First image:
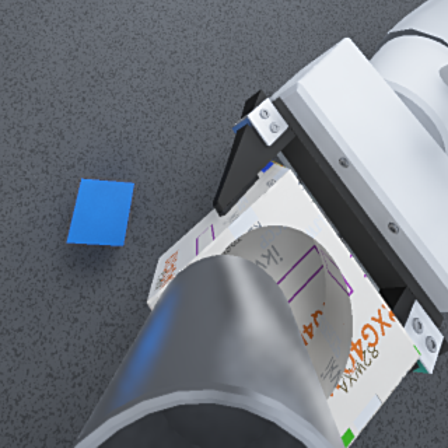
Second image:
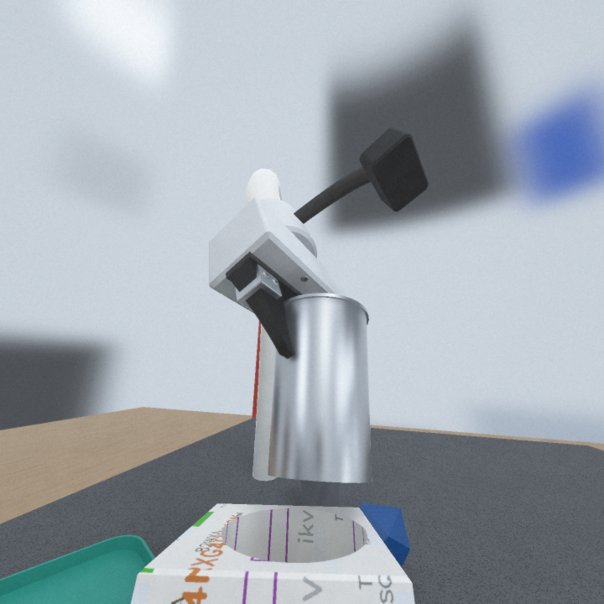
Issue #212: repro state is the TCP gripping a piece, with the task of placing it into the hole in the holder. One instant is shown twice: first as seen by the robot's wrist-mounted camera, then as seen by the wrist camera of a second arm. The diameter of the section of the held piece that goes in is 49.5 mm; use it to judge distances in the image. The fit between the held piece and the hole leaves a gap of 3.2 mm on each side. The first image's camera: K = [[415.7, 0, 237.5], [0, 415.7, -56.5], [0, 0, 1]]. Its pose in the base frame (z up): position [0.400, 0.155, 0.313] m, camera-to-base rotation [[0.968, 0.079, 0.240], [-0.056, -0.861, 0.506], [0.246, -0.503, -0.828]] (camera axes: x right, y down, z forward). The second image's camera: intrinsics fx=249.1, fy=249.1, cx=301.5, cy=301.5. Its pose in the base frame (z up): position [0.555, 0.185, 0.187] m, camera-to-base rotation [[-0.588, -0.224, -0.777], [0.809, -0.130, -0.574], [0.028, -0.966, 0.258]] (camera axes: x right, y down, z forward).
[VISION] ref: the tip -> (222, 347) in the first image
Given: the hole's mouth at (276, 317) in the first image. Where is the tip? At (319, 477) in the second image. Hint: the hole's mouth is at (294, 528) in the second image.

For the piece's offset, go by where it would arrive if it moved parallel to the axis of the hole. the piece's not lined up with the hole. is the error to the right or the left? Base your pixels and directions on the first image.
to the left
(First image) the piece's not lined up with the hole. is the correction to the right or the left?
to the right
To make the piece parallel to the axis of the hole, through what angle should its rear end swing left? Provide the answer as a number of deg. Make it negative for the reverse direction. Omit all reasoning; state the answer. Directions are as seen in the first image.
-6
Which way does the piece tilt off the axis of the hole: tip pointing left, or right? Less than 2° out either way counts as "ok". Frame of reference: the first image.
right
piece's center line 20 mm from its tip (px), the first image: (219, 385)
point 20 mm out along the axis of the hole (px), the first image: (287, 344)
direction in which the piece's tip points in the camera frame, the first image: [0.00, 0.37, 0.93]
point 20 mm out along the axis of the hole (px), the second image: (296, 468)
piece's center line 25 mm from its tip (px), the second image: (319, 420)
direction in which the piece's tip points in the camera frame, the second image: [-0.05, 0.84, -0.53]
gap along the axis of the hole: 14.4 mm
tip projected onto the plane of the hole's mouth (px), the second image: (319, 515)
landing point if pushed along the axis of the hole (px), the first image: (220, 327)
